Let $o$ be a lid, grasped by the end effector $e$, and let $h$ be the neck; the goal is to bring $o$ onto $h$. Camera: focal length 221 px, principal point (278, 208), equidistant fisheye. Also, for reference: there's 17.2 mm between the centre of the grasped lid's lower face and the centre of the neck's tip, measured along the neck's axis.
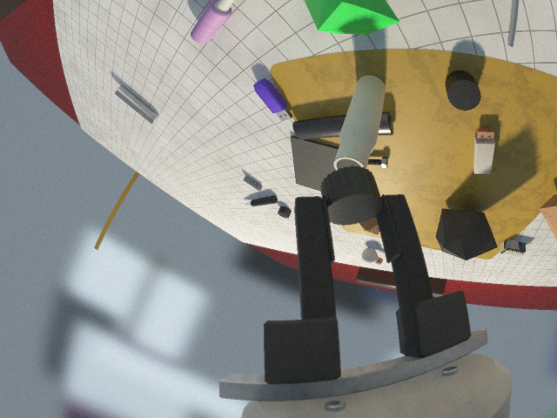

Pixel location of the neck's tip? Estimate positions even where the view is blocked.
(349, 168)
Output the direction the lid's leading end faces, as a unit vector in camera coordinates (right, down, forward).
[-0.03, -0.85, 0.53]
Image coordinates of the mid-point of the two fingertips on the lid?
(351, 202)
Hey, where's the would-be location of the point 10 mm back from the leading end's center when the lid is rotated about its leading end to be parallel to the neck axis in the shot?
(341, 205)
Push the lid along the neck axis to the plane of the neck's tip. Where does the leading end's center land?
(356, 154)
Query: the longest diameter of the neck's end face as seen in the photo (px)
33 px
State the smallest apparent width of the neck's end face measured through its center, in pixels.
20 px
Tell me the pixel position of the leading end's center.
(347, 184)
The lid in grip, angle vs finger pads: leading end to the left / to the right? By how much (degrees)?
0.0 degrees
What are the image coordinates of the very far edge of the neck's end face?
(346, 177)
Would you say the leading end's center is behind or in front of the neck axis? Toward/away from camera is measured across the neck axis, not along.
In front
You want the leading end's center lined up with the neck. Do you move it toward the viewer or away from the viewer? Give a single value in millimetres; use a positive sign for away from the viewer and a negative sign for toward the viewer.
+12.0
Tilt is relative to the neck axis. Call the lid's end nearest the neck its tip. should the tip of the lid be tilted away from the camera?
no
